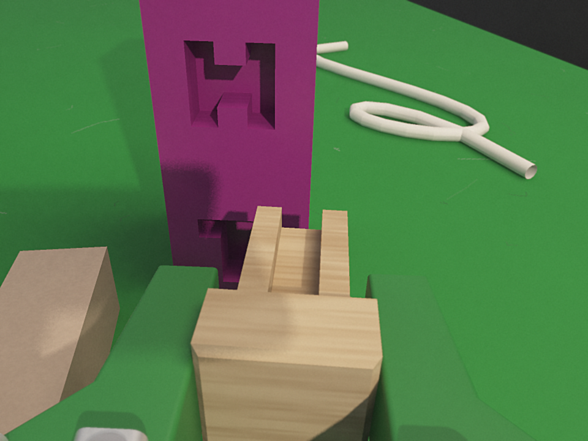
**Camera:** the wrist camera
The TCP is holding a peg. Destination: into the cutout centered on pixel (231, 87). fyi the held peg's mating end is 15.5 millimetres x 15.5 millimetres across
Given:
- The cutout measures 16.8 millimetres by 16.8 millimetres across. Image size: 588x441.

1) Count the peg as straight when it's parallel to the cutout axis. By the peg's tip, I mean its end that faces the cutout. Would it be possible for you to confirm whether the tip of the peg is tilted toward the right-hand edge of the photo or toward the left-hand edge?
It is tilted toward the right-hand edge.
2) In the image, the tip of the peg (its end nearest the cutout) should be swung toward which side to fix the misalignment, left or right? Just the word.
left
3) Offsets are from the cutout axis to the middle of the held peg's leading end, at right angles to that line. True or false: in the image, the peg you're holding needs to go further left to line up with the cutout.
True
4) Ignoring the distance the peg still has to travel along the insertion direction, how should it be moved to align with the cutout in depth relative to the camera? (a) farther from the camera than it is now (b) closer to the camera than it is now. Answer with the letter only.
b
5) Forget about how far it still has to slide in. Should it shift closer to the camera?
Yes
